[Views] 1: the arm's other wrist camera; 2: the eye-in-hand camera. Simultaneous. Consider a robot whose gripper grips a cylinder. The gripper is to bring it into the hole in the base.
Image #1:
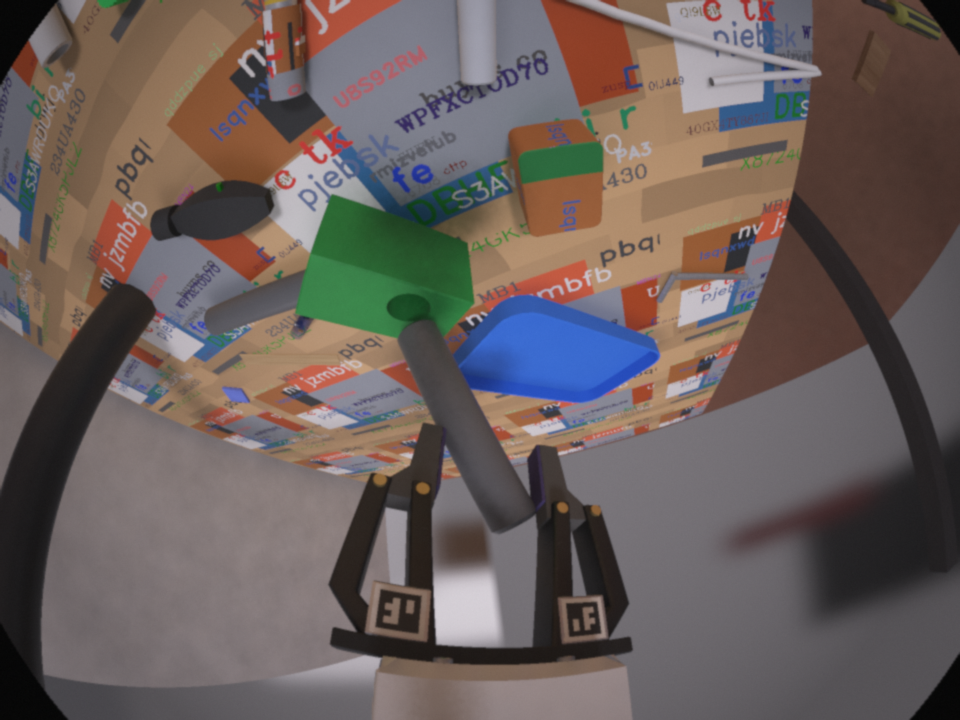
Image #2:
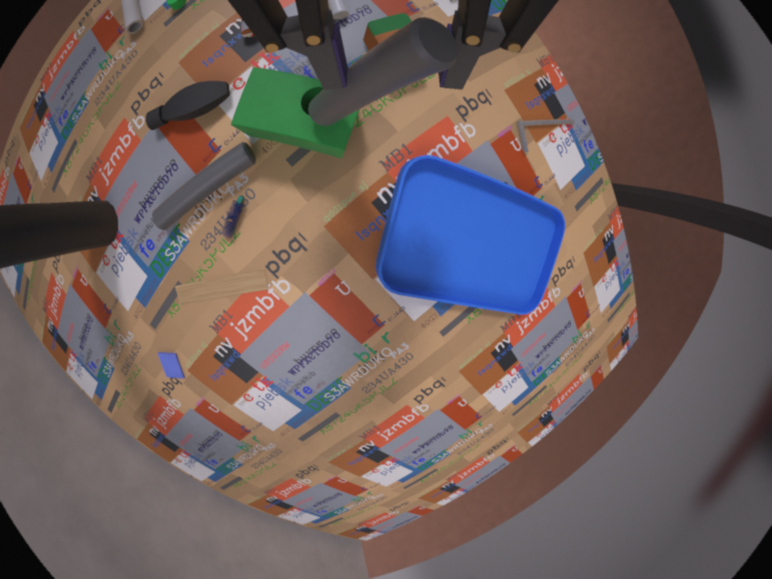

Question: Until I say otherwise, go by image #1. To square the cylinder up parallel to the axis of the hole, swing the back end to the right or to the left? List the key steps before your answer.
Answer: Leading end at (415,331)
50 mm back along its center line: (459,420)
If it were straight, that would be at (417,428)
The difference has a component of 43.1 px to the right
At about 2.31 px/mm, that's 43.1 / 2.31 = 18.7 mm
Its back end leans asin(18.7 / 50) = 22° that way, so its leading end points to the left
Final answer: Left

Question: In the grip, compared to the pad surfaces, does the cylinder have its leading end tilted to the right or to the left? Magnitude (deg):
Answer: Left, 34°

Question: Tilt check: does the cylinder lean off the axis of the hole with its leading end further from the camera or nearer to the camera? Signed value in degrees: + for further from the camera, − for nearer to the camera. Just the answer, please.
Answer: -1

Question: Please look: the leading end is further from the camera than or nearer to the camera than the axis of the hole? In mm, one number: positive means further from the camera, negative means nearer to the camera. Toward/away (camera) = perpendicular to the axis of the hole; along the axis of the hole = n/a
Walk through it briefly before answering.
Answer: Image #1: leading end at (415,331), hole at (408,308)
Image #2: leading end at (323,110), hole at (317,101)
Let g be the gap along the axis, d the offset away from image #1's camera, and s the offset to the right in image #1
s ≈ 3.7 mm
In image #1 it looks 11.2 mm out along the axis: 0.78 g + 0.63 d - 0.01 s = 11.2
In image #2 it looks -6.8 mm out along the axis: 0.31 g - 0.95 d - 0.06 s = -6.8
Solving: g = 7.0 mm, d = 9.2 mm
Final answer: 9.2

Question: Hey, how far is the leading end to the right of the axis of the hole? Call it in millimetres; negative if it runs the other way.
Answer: 3.7

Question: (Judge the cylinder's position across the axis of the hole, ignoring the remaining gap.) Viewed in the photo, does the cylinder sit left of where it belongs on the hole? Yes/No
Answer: No

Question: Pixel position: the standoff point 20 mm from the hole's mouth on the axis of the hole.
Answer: (407,343)

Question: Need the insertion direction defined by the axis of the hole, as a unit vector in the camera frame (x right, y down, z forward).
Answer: [-0.11, -0.85, 0.51]

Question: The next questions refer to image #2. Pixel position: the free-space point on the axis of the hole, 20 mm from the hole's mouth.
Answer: (316,91)

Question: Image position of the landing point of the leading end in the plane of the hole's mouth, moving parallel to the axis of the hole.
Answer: (324,113)

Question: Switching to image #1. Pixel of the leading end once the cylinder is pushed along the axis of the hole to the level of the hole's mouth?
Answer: (415,319)
